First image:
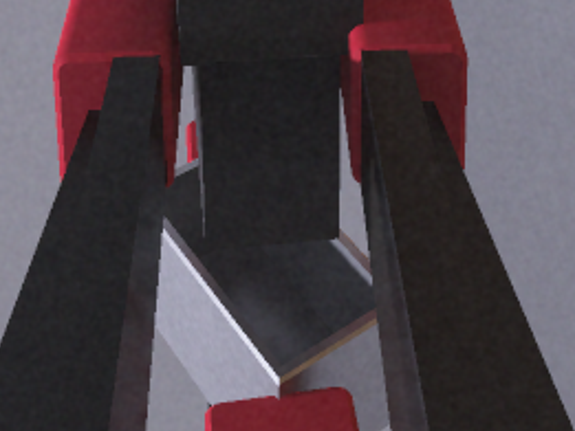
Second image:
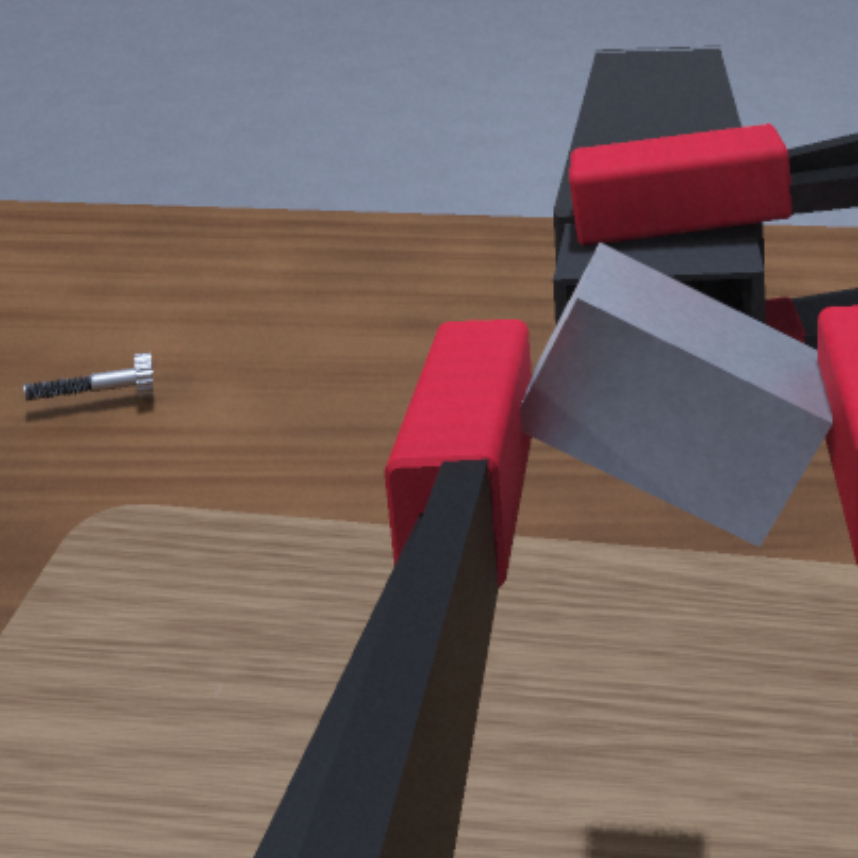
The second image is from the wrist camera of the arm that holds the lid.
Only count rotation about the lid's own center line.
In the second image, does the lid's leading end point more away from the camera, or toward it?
Away
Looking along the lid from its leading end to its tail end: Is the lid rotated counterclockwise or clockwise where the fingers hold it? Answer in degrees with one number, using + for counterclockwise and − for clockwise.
28
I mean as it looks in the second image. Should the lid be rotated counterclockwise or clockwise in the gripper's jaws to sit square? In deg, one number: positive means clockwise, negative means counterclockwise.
-28
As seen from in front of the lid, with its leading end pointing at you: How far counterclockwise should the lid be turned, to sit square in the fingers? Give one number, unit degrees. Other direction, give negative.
-28
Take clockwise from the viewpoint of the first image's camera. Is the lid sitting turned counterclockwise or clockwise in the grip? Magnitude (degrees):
Counterclockwise, 28°
